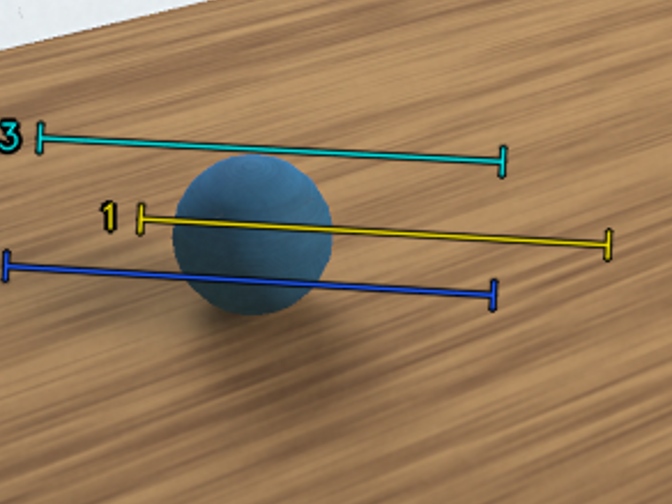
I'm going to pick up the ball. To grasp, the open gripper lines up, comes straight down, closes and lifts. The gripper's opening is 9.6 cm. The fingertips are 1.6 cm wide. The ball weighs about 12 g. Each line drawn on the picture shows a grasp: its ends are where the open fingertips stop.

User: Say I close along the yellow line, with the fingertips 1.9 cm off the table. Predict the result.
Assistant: It's held firmly, and lifts cleanly.
